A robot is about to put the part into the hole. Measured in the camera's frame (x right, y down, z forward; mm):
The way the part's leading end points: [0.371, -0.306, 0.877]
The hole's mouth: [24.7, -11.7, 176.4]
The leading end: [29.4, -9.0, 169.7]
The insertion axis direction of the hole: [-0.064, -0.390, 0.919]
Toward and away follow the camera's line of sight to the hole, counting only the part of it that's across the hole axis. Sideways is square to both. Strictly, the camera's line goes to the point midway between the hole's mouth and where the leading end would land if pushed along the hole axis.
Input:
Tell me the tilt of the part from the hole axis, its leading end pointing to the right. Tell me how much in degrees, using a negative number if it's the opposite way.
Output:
19
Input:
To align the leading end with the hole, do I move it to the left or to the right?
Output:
Left
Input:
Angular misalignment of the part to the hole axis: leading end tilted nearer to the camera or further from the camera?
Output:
Further
